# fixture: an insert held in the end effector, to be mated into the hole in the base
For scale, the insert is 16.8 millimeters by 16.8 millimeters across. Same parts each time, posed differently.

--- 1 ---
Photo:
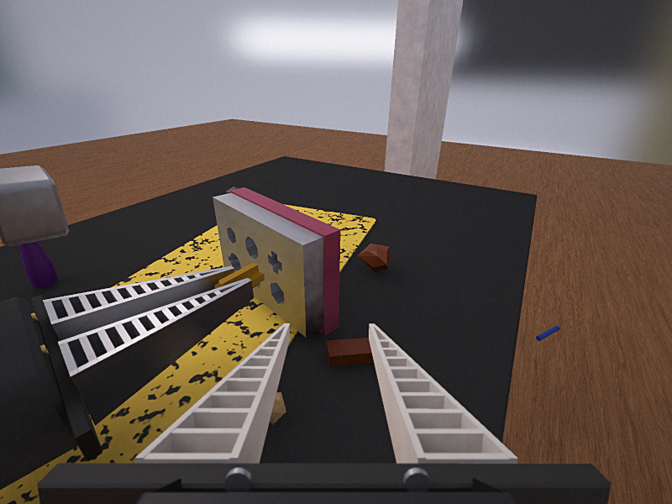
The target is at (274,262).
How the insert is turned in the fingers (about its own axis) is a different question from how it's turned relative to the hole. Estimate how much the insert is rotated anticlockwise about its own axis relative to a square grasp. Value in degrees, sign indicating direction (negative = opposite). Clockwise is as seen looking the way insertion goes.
0

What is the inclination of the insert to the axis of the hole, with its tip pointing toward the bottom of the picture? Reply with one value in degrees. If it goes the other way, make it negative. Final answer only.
-6

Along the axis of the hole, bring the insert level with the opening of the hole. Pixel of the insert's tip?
(278,264)

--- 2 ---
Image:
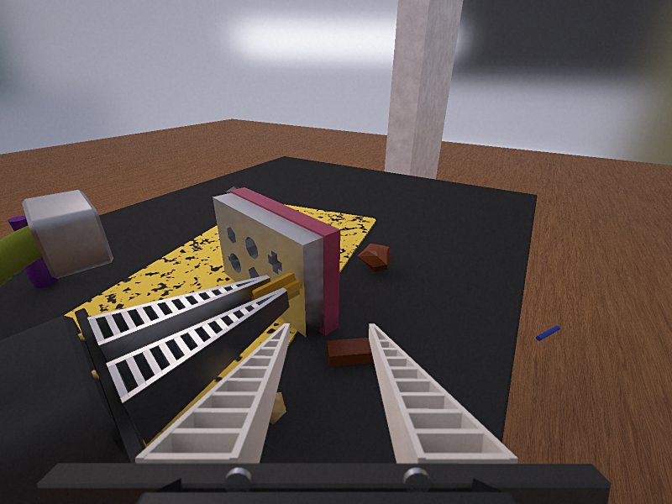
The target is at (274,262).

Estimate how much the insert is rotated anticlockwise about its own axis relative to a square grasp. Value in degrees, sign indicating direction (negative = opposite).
19

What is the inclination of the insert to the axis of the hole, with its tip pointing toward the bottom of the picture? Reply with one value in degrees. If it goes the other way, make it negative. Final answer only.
-2

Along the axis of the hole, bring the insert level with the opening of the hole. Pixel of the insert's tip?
(300,280)

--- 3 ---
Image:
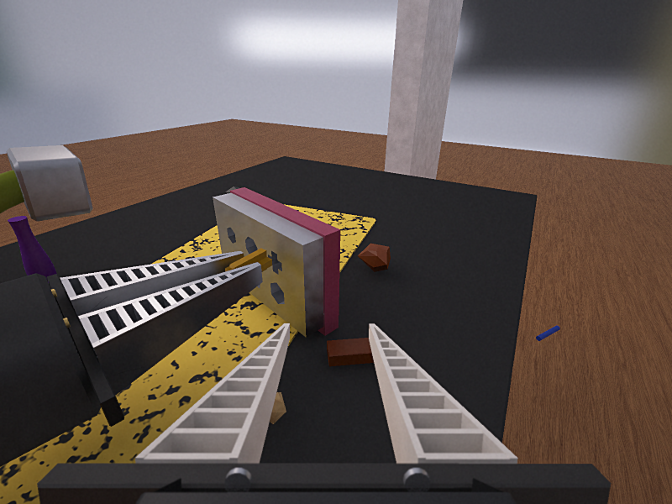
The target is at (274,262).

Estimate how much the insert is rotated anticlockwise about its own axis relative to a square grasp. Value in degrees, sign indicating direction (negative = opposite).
-4

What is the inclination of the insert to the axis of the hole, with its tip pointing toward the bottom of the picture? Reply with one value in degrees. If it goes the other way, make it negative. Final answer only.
-7

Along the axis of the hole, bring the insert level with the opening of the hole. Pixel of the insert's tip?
(274,254)

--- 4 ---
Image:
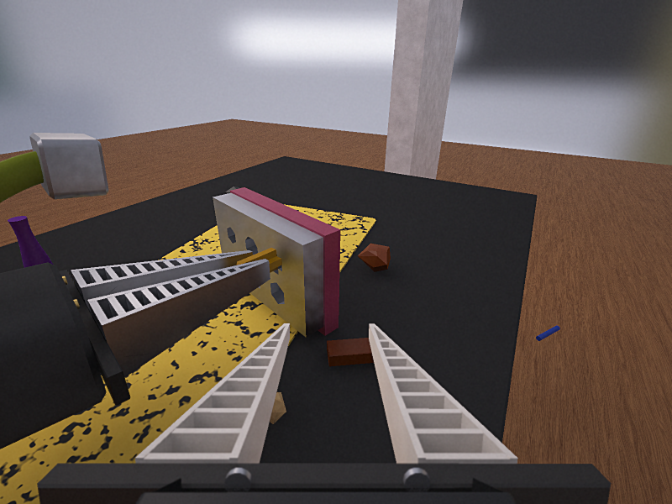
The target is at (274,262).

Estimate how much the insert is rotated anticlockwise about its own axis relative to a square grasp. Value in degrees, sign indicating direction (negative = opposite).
-2

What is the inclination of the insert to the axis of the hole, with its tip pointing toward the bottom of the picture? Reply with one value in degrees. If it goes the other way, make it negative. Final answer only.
-2

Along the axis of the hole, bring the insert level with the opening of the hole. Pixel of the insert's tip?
(279,256)

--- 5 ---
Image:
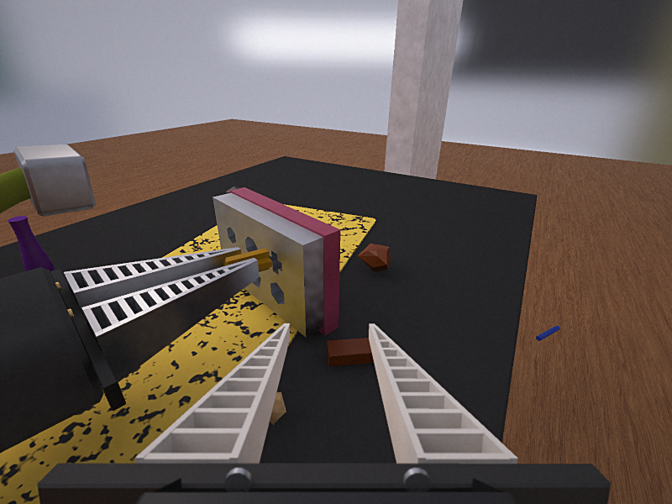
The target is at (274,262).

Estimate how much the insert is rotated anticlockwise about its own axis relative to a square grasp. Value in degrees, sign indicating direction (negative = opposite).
-6

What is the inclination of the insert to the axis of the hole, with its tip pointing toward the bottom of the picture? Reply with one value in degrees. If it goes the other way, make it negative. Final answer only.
7

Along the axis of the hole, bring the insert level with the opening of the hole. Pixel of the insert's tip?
(274,256)

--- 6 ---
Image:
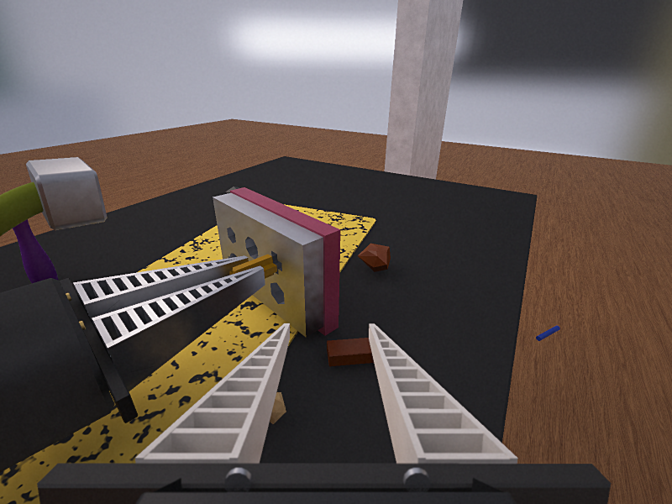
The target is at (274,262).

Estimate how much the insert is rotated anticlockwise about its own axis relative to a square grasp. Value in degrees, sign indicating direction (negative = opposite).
0

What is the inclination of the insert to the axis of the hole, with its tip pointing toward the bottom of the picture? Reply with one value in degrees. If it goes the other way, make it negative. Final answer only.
0

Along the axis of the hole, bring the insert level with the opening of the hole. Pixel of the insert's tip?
(274,262)

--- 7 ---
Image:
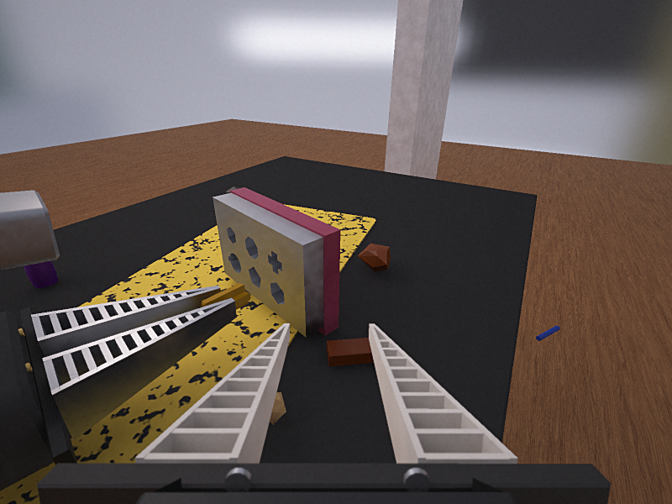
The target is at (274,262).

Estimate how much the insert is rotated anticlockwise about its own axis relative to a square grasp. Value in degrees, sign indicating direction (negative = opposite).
7

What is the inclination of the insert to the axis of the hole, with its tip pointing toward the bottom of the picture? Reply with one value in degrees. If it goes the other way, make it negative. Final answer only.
-3

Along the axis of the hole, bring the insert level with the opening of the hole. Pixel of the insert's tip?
(275,279)

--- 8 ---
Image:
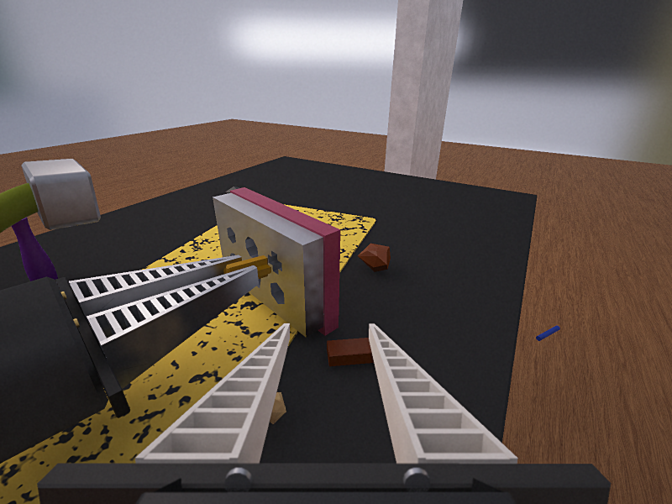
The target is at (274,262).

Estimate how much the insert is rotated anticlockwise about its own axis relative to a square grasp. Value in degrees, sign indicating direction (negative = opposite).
0

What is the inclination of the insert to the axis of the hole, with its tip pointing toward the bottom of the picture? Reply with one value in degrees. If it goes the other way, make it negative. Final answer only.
6

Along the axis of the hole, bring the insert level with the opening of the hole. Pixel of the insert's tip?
(271,263)
